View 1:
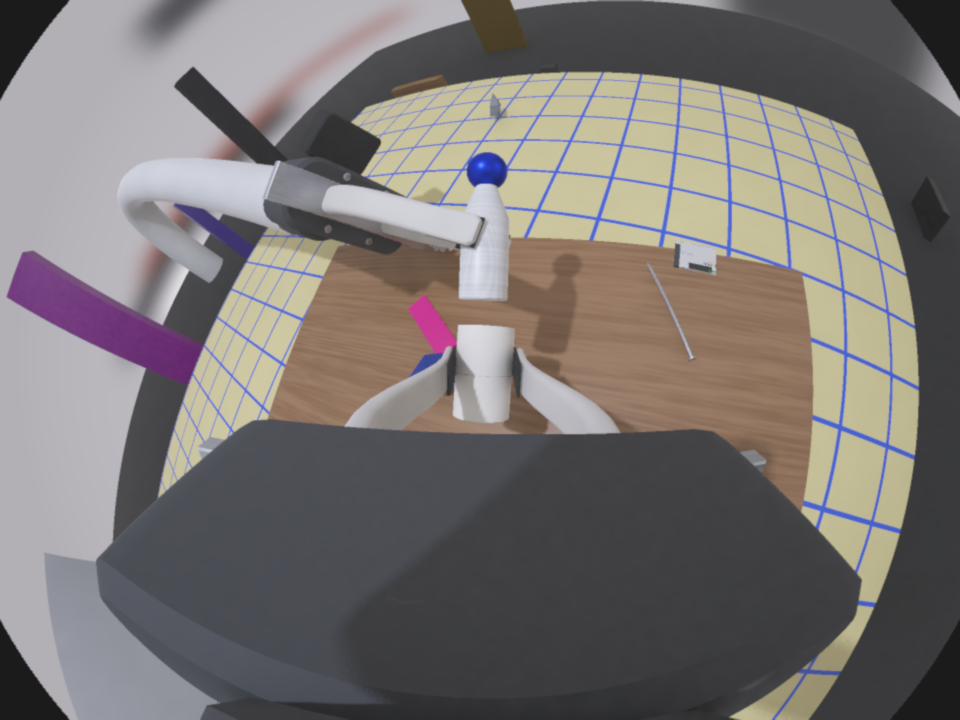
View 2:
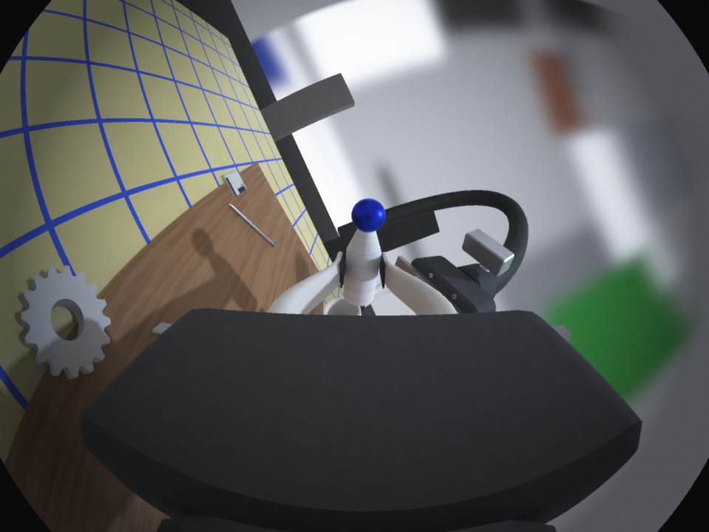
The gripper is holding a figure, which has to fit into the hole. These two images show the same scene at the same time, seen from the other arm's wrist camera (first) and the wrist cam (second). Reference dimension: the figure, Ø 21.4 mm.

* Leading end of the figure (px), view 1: x=483, y=299
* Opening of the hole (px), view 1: x=486, y=327
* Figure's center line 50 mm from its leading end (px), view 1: x=486, y=192
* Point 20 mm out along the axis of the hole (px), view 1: x=489, y=285
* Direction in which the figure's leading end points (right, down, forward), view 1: [-0.03, 0.99, 0.14]
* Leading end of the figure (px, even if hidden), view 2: x=358, y=295
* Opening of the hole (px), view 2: x=342, y=310
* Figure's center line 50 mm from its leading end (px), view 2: x=366, y=232
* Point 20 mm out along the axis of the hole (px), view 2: x=340, y=290
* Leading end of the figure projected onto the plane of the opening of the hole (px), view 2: x=358, y=306
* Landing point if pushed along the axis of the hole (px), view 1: x=481, y=325
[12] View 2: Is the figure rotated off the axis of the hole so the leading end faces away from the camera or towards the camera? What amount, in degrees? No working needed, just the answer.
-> Towards, 1°
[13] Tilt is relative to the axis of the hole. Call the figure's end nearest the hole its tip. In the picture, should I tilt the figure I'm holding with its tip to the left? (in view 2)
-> No
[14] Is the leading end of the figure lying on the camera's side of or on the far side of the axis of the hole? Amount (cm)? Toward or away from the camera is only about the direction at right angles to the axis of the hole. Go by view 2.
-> Far side, 0.33 cm
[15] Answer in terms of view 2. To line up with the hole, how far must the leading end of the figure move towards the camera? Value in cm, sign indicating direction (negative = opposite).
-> 0.33
